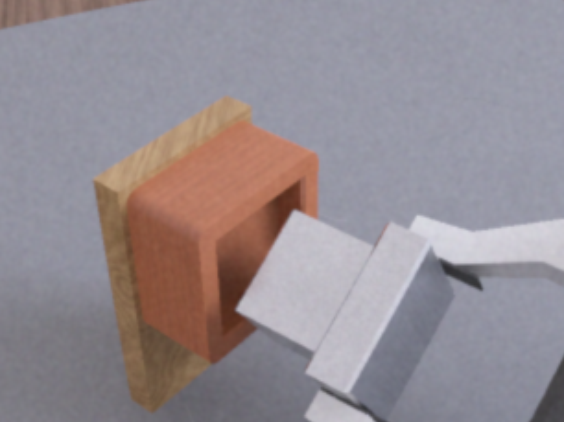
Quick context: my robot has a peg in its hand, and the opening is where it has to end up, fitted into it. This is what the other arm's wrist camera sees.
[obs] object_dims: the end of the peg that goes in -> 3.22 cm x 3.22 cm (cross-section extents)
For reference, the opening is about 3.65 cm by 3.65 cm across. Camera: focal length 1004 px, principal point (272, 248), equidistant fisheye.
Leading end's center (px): (280, 276)
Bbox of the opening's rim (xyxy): [217, 178, 303, 338]
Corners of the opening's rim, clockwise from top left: (217, 242), (303, 178), (303, 273), (225, 338)
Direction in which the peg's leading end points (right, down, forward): [-0.81, -0.39, 0.44]
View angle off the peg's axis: 65°
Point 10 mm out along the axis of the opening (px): (290, 273)
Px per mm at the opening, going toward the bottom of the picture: 3.5
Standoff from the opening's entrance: 5 mm
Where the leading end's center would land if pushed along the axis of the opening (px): (265, 268)
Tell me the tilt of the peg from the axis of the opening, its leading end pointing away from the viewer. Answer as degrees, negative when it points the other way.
-4
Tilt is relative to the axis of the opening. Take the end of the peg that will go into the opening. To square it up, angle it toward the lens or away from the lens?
Away from the lens
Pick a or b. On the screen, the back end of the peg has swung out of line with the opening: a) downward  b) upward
b
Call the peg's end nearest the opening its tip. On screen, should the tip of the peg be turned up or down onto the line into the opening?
up
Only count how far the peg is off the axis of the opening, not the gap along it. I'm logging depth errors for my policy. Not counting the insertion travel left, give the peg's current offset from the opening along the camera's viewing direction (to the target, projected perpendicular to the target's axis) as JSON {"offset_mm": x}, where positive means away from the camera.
{"offset_mm": 3}
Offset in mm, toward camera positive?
-3 mm
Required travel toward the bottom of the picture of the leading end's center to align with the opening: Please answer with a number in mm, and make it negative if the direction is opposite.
-2
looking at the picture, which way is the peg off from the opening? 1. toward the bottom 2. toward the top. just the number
1
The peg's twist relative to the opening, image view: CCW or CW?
CCW
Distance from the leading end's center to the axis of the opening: 4 mm
